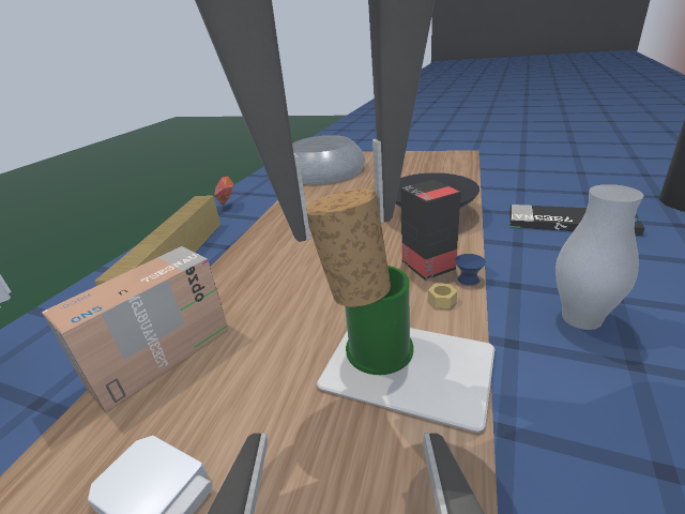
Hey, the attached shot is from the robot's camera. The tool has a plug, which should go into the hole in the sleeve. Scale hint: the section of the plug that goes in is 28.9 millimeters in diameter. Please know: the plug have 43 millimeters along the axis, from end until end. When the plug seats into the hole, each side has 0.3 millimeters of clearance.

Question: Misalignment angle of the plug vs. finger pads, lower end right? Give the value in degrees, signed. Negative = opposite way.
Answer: 6
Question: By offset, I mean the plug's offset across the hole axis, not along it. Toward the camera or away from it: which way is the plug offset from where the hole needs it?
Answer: Toward
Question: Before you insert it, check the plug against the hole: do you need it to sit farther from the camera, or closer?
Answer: Farther
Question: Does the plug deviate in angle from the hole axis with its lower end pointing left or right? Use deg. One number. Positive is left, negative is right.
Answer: -8
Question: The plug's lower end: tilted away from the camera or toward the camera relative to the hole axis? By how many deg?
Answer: Toward, 6°
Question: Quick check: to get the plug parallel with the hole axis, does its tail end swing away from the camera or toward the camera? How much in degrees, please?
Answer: Toward, 6°
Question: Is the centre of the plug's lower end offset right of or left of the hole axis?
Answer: Left
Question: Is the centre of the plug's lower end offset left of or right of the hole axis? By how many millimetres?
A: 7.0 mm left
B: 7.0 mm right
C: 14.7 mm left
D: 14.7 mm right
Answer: A
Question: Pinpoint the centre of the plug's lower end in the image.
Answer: (361,290)
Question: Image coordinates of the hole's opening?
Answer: (375,281)
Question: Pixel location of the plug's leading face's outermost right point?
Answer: (390,285)
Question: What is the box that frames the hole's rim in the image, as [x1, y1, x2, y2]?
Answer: [346, 266, 404, 299]
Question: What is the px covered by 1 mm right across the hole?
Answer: 2.0
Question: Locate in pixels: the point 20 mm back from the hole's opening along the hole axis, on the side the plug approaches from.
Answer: (373,247)
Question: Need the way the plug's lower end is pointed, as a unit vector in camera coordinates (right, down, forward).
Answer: [0.23, 0.89, 0.39]
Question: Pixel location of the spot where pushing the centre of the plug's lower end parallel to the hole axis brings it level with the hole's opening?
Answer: (362,307)
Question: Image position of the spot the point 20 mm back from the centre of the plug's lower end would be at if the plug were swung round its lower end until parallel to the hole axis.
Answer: (358,252)
